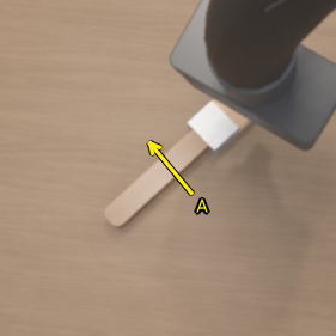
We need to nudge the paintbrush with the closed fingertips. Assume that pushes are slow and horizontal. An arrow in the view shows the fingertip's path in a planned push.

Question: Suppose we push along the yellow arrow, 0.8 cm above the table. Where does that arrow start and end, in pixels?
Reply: From (191, 193) to (150, 143)

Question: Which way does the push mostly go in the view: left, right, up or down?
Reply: up

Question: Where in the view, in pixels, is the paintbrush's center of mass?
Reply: (198, 141)

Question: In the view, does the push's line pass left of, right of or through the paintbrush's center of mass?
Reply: Left of it

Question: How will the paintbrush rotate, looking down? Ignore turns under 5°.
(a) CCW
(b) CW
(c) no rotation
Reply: b
